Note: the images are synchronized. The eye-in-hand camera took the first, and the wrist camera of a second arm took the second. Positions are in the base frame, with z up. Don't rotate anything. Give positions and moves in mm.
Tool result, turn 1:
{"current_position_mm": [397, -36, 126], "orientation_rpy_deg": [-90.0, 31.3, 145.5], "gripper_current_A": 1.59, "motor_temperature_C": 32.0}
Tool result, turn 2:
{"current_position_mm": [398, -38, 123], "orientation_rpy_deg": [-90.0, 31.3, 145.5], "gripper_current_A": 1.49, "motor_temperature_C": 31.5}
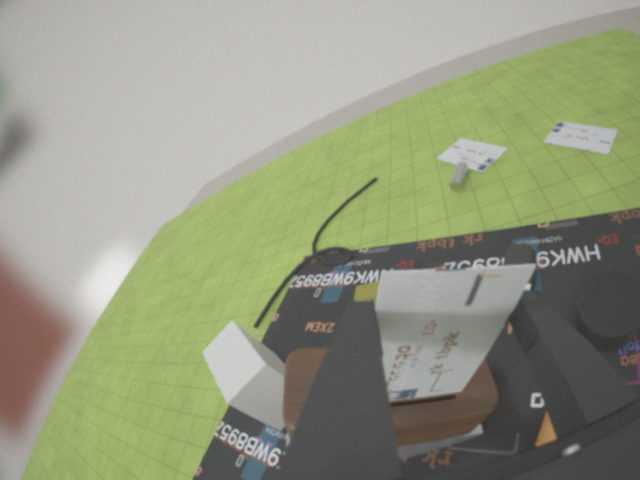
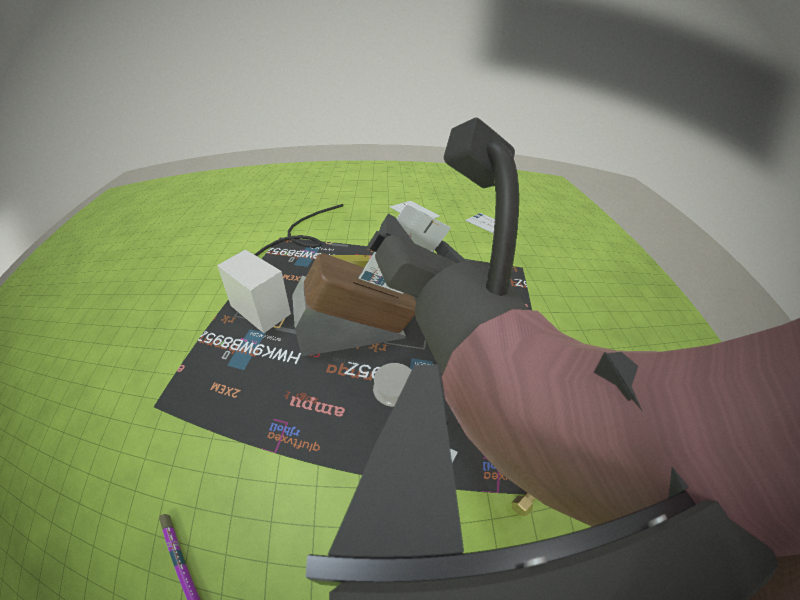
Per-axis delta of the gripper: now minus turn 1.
[1, -2, -3]
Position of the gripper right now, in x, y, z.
[398, -38, 123]
